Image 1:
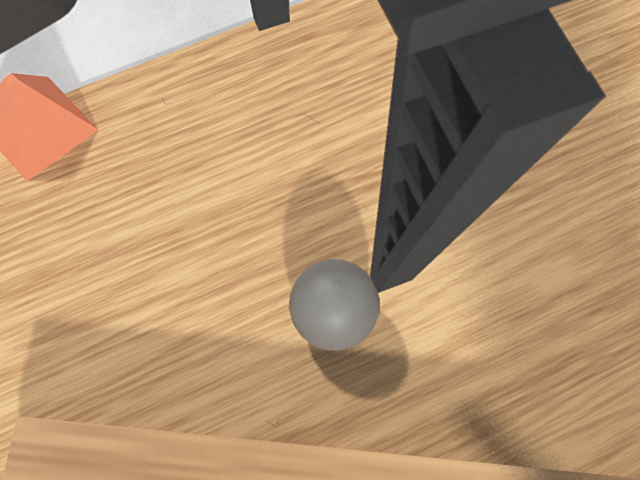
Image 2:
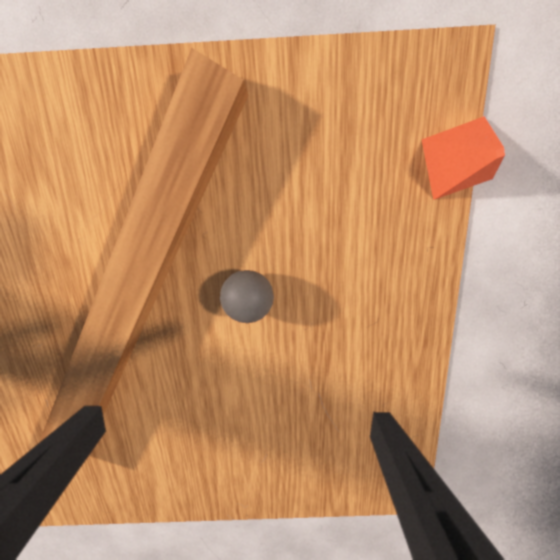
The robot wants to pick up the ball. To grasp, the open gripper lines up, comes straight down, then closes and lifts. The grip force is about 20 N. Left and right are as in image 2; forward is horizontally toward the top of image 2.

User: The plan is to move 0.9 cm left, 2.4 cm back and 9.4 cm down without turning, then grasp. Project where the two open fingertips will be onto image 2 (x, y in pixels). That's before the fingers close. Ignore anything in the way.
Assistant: (186, 333) and (307, 336)

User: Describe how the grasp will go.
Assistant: The fingers miss it, and close on air.
